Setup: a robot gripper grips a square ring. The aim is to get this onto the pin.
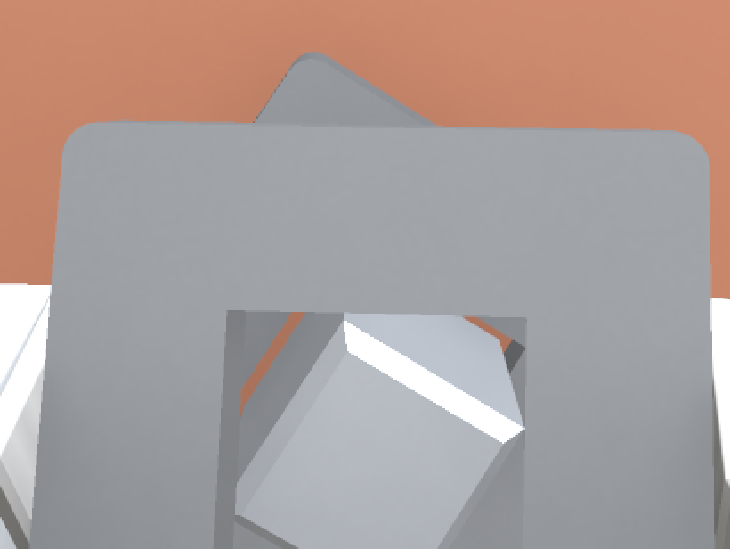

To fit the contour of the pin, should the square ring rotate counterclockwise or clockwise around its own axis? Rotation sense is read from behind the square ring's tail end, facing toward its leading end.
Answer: Clockwise

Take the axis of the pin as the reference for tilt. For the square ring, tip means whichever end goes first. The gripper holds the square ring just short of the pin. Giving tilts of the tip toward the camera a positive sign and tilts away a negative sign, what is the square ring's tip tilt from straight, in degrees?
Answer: -10°

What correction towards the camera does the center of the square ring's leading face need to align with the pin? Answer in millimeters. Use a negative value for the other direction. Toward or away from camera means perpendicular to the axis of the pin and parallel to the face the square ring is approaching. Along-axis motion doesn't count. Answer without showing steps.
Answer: -6.8

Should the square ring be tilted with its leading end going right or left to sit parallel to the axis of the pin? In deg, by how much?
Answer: Left, 10 degrees

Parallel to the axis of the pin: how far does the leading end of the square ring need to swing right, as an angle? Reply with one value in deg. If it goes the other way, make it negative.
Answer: -10

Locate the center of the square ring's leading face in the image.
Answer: [381, 452]

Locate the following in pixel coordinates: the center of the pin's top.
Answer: [374, 478]

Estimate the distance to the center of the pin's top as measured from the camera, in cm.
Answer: 10.4 cm

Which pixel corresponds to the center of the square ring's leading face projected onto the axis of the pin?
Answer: [374, 540]

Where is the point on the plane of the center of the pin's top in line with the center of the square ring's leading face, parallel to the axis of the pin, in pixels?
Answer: [380, 399]
